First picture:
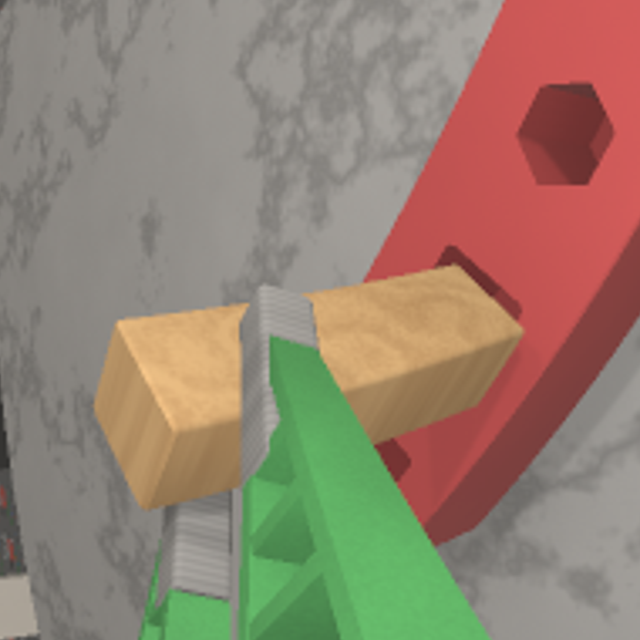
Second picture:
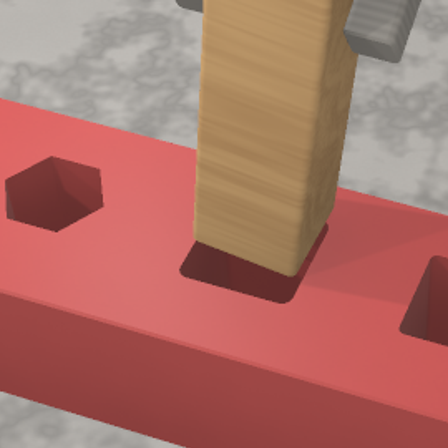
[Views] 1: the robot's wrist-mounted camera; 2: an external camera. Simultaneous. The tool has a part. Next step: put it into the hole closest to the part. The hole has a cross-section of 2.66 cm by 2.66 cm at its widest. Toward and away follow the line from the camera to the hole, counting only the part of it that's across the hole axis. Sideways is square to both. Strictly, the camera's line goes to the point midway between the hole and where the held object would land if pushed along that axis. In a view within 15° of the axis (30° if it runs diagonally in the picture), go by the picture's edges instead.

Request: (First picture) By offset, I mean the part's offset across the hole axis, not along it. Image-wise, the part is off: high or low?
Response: Low
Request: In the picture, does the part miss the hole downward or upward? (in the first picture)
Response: It misses downward in the picture.
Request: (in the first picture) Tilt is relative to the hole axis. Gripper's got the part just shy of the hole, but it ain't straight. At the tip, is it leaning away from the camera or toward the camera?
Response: Toward
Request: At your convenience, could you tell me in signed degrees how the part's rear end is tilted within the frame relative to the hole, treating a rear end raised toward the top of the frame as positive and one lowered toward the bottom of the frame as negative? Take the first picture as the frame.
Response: -5°
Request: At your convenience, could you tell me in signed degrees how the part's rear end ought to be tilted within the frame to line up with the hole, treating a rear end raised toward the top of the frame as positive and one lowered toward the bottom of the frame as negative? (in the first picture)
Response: +5°
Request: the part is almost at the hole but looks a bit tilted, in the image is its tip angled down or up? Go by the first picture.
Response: its tip is angled up.
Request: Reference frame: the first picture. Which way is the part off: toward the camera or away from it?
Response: Toward the camera, 3.9 mm.
